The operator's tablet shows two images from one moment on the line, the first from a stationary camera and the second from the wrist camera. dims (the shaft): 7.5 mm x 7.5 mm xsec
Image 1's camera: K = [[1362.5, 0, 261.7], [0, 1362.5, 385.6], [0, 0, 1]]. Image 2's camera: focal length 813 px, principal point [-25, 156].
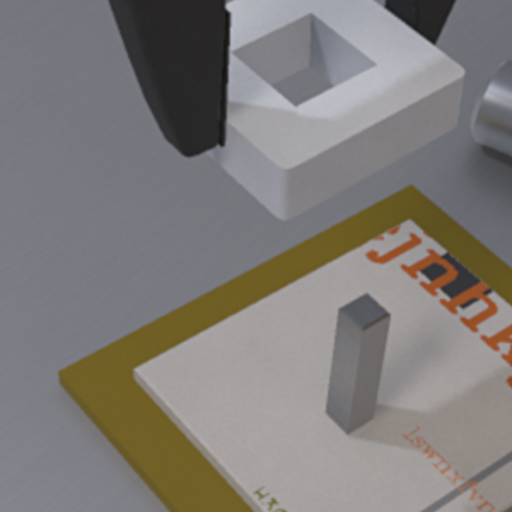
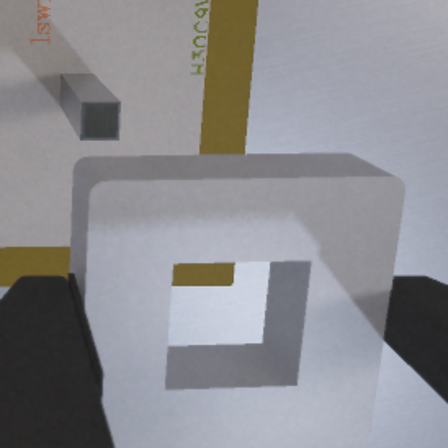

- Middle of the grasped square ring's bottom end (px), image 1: [301, 111]
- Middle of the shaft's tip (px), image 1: [365, 309]
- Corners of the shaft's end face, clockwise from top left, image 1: [342, 306], [366, 293], [387, 312], [363, 326]
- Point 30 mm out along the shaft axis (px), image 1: [381, 198]
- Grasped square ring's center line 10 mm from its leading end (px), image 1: [303, 66]
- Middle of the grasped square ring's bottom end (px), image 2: [206, 288]
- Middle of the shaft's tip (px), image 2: [101, 122]
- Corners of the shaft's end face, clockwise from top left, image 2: [84, 105], [118, 105], [116, 138], [83, 138]
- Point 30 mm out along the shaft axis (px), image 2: [133, 164]
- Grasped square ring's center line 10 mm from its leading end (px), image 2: [232, 320]
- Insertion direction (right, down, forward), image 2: [-0.02, -0.26, 0.97]
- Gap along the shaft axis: 44 mm
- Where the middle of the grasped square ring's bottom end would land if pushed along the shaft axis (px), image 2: [140, 194]
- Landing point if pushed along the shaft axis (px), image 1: [287, 284]
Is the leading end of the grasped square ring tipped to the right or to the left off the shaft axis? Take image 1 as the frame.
Right
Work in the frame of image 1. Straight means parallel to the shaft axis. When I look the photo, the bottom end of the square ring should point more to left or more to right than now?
left
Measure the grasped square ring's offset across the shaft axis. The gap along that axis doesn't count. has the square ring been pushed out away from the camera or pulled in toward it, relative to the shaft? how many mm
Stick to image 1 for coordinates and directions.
pushed out away from the camera, 5 mm
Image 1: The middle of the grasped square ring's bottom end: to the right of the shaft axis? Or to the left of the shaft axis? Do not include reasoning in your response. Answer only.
Left
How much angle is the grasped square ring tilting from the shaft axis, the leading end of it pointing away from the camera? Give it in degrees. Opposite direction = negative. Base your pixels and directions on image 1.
2
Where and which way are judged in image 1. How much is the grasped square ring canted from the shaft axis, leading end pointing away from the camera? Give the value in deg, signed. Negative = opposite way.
2
